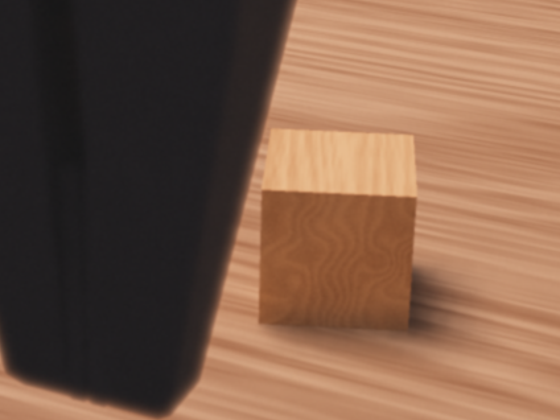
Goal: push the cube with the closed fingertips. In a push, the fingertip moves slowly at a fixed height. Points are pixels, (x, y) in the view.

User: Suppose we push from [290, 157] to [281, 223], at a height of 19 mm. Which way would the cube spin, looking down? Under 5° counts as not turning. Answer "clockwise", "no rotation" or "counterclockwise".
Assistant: counterclockwise
